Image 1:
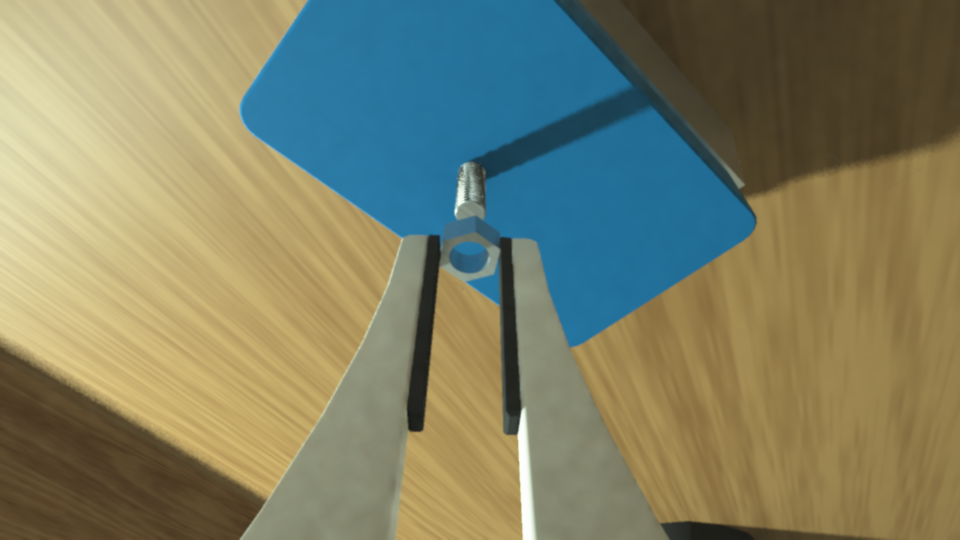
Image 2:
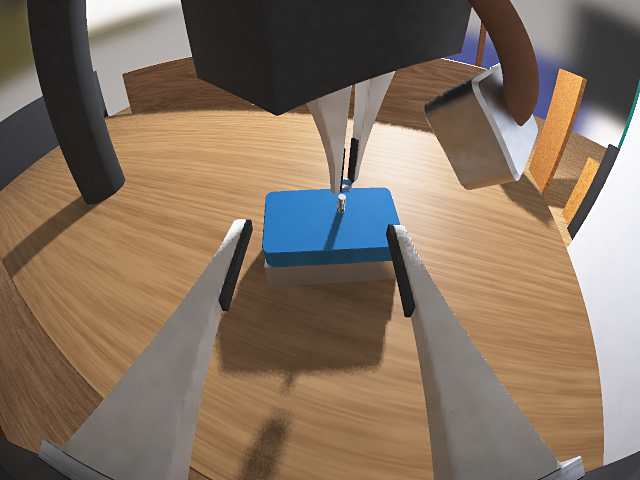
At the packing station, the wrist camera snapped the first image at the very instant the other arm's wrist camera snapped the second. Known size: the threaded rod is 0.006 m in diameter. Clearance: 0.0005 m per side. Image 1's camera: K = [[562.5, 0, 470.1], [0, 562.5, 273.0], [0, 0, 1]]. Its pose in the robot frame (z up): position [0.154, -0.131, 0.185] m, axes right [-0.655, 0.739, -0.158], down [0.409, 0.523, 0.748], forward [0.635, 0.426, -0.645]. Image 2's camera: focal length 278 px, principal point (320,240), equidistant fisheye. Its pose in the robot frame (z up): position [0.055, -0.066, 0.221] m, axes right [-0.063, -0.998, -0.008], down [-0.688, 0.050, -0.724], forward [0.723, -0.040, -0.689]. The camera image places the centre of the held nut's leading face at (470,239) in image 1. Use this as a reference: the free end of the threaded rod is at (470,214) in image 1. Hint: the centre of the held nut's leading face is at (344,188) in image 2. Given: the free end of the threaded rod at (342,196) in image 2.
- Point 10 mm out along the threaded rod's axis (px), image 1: (469,246)
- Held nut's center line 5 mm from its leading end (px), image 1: (469,257)
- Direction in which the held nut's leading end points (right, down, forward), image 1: [0.02, -0.65, 0.76]
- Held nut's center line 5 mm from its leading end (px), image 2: (344,182)
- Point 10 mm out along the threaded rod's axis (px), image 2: (342,186)
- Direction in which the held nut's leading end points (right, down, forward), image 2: [0.00, 0.57, 0.82]
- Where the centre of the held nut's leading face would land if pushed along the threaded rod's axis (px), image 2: (343,197)
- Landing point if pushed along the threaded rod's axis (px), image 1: (471,208)
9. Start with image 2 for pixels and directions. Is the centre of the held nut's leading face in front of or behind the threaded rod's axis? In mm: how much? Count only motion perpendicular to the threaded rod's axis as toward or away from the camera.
In front, 0.8 mm
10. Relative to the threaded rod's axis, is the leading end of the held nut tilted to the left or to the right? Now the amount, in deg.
0°
